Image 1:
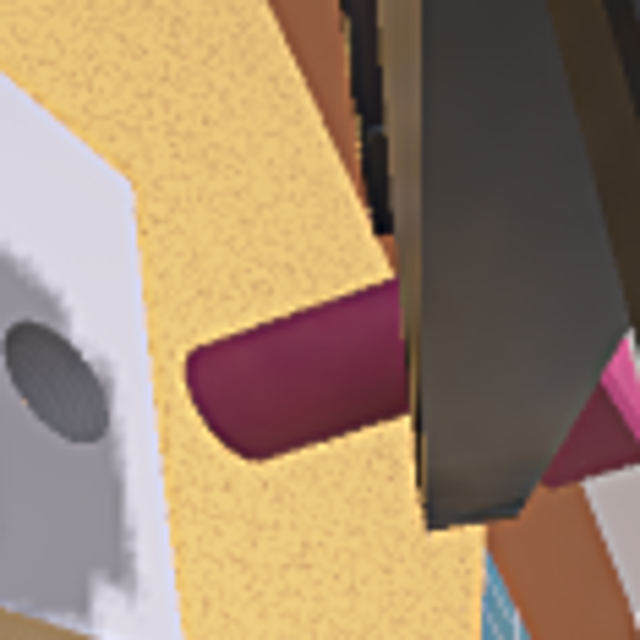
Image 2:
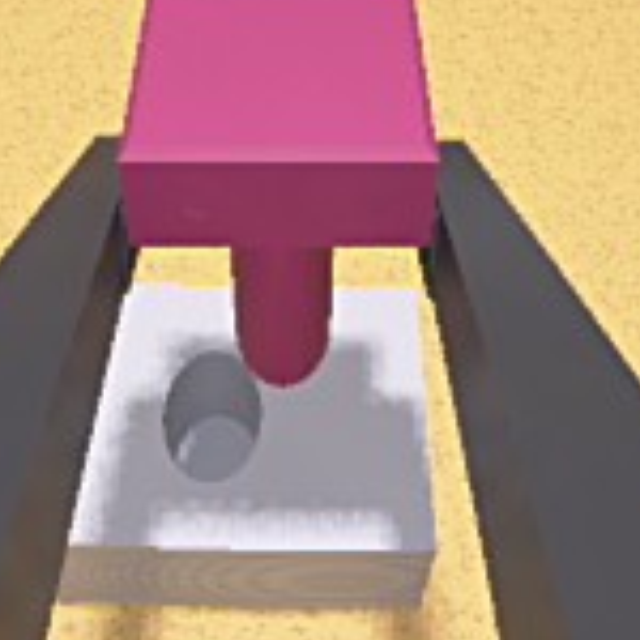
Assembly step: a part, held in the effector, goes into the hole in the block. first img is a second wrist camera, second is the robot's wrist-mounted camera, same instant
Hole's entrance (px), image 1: (58, 383)
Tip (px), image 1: (226, 407)
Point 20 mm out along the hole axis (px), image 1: (204, 331)
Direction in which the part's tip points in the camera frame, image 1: [-0.93, 0.25, 0.26]
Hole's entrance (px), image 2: (212, 414)
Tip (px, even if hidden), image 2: (283, 322)
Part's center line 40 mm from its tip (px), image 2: (279, 82)
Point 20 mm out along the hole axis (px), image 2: (206, 329)
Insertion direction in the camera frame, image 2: [0.00, 0.72, 0.70]
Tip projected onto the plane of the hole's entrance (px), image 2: (281, 414)
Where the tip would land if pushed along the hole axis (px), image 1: (66, 460)

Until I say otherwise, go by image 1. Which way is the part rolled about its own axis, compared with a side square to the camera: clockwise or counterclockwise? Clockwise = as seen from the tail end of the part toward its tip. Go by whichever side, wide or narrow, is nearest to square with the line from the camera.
Clockwise

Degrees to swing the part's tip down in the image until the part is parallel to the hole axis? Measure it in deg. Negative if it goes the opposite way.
-1

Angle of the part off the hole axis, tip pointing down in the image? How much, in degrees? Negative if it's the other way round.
1

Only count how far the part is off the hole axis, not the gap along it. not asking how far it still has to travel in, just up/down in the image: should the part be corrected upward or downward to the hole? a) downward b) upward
b

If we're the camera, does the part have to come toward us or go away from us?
away from us

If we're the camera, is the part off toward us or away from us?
toward us

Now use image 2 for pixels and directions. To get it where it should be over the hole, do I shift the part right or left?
left
